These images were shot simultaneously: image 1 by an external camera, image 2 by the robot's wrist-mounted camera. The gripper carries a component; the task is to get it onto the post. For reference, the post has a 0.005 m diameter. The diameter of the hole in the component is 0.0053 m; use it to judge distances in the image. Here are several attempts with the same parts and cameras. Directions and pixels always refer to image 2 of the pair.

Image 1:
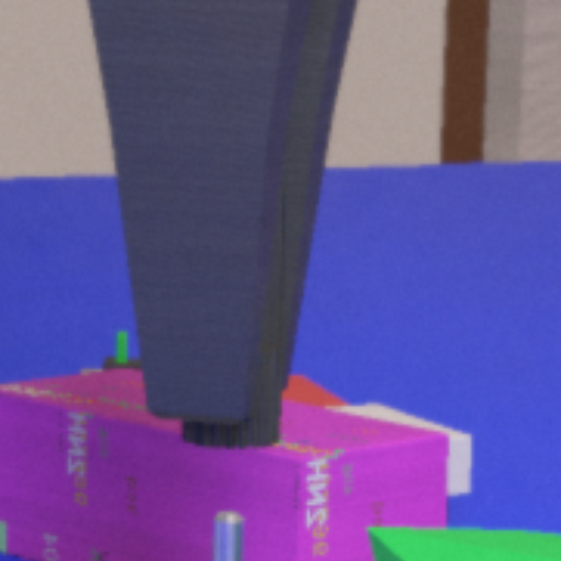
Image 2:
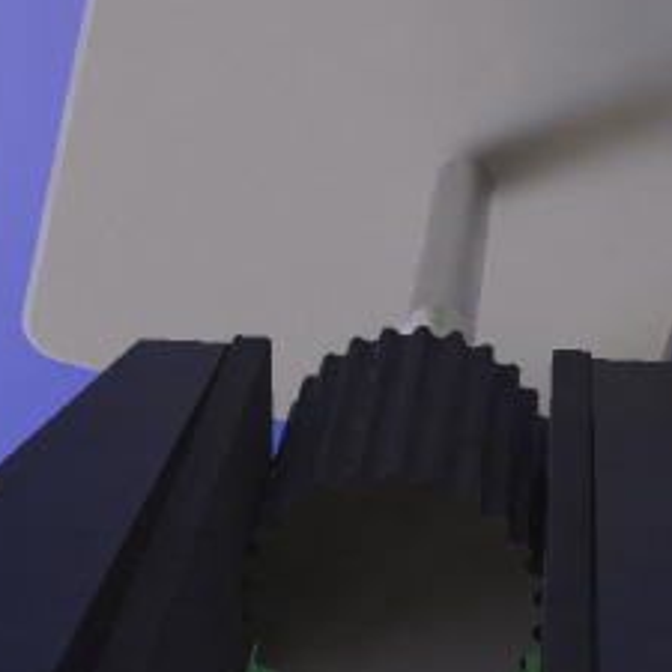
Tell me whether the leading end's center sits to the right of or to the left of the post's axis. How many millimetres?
0.0 mm
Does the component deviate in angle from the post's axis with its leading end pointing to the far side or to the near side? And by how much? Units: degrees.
0 degrees
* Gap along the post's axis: 12.2 mm

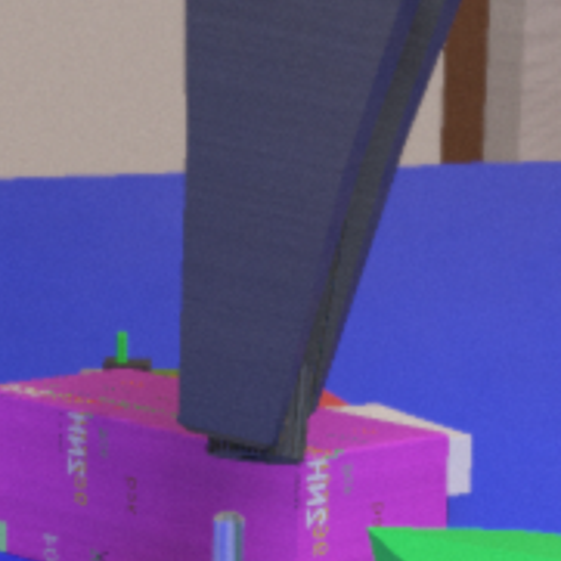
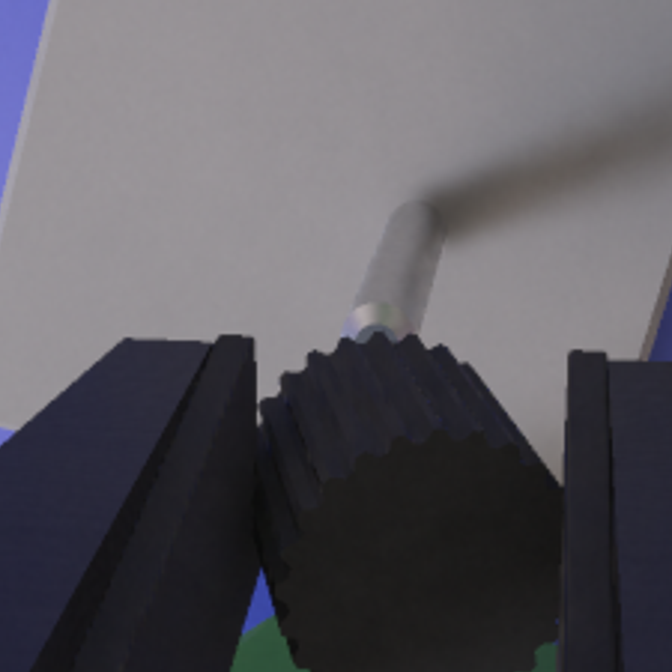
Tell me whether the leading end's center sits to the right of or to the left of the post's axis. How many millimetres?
2.0 mm right
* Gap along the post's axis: 9.3 mm

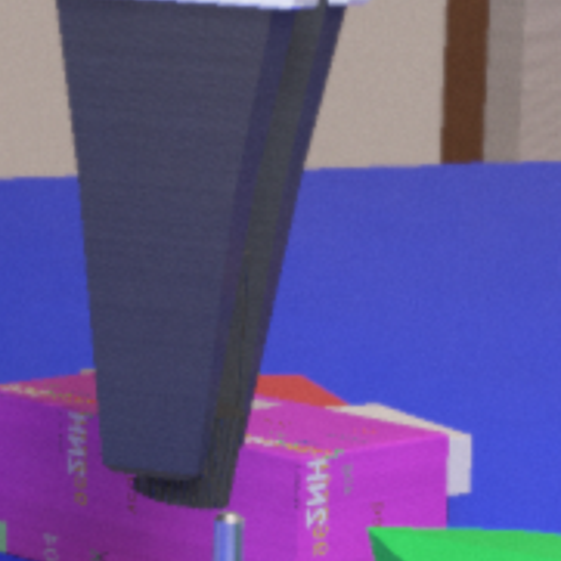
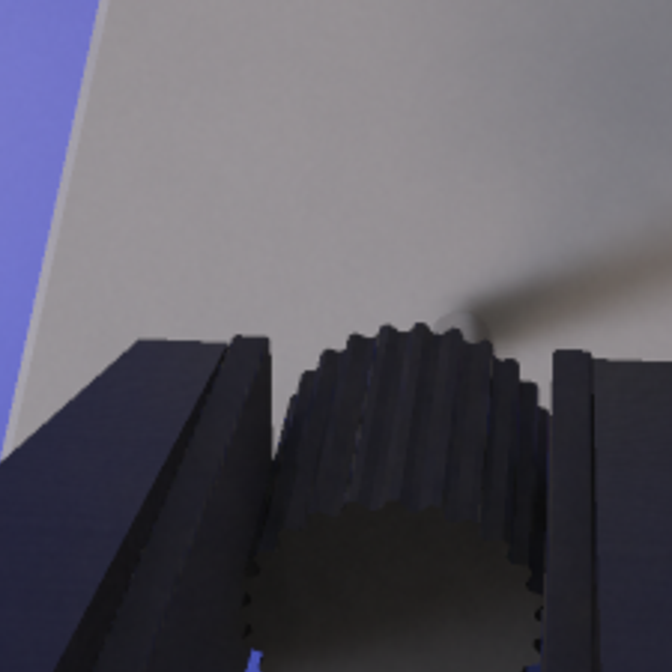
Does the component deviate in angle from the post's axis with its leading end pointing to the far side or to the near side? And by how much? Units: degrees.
9 degrees to the near side
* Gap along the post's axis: 2.2 mm
